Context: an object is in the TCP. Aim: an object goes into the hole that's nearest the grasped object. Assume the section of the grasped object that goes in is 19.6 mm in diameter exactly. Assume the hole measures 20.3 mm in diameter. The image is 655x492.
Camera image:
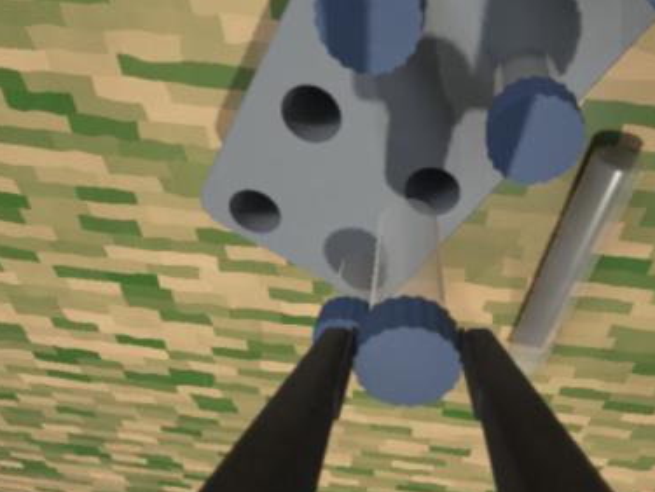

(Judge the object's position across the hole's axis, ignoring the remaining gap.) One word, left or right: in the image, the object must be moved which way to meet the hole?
right
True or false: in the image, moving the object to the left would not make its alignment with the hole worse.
False
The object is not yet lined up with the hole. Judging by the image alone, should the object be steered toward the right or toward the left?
Toward the right
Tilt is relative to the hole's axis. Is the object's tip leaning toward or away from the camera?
It's leaning away from the camera.
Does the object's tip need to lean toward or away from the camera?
It needs to lean toward the camera.
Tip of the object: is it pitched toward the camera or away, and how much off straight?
Away, 9°
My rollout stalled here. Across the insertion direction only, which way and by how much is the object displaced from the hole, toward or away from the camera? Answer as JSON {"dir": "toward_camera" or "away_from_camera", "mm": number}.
{"dir": "away_from_camera", "mm": 1}
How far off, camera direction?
1 mm too far from the camera.
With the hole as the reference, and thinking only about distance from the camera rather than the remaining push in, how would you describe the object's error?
Further from the camera than the target
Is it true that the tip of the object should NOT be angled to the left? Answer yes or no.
yes
